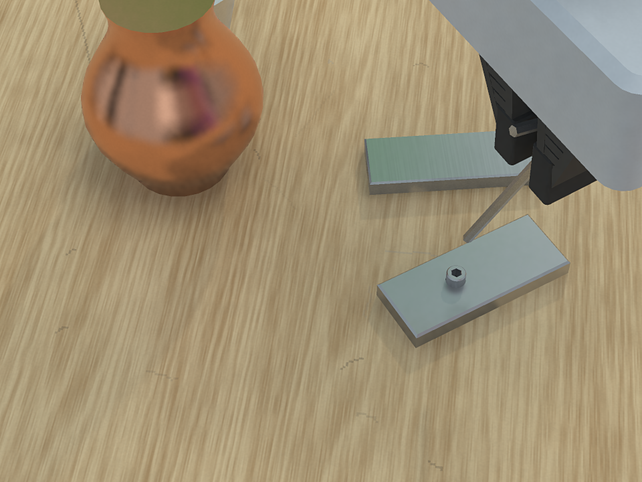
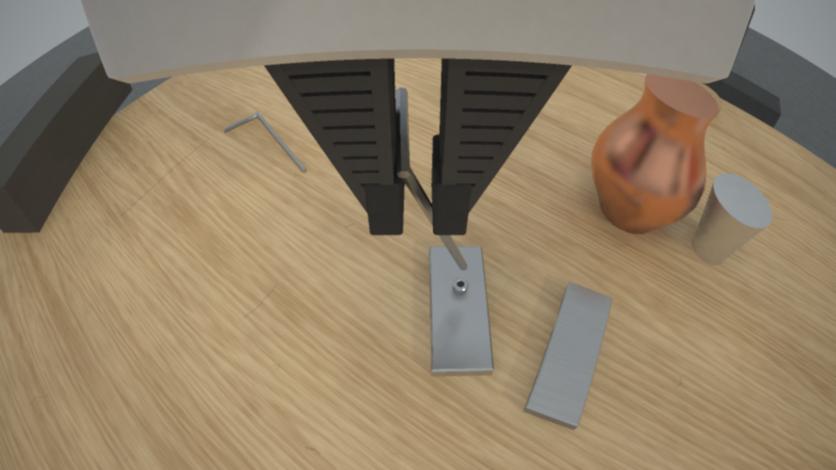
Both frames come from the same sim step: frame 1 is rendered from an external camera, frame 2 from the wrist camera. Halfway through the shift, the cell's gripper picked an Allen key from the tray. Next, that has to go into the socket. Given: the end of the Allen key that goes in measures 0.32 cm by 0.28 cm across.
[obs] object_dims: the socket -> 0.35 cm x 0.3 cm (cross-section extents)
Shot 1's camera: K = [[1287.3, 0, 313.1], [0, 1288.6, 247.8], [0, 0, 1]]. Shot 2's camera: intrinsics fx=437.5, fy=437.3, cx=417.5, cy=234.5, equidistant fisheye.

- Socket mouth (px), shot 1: (456, 272)
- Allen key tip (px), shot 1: (466, 239)
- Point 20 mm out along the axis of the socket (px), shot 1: (461, 232)
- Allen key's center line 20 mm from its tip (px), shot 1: (496, 206)
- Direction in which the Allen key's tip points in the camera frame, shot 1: [-0.34, 0.47, 0.82]
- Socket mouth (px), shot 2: (460, 283)
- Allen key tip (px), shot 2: (463, 267)
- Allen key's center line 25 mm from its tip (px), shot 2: (448, 242)
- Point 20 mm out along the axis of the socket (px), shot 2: (464, 254)
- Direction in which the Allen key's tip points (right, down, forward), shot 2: [0.29, 0.39, 0.88]
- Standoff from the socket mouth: 16 mm
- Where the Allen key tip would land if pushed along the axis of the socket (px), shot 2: (460, 288)
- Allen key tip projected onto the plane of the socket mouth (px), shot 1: (463, 269)

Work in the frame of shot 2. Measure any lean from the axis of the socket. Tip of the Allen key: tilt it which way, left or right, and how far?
14° to the left

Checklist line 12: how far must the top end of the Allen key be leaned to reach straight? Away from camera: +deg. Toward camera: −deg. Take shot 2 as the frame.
17°

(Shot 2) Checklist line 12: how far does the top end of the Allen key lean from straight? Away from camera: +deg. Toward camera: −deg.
-17°

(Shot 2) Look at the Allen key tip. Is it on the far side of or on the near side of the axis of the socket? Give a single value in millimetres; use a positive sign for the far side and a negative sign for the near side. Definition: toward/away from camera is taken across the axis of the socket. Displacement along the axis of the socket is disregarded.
-2

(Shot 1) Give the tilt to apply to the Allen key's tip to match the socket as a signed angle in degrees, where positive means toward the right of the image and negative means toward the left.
+22°

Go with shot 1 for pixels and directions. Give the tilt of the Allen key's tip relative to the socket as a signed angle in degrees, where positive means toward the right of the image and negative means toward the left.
-22°
